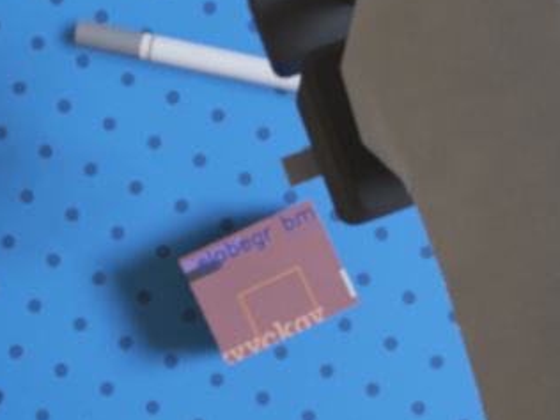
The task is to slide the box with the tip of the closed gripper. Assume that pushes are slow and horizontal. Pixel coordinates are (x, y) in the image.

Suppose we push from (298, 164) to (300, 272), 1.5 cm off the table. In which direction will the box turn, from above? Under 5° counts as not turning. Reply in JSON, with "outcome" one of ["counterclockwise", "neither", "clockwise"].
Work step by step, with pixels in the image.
In the image, it goes mostly down.
The center of mass is at (269, 279).
The push's line passes right of the center of mass.
Pushing down, right of the center of mass, turns it clockwise.
Answer: {"outcome": "clockwise"}
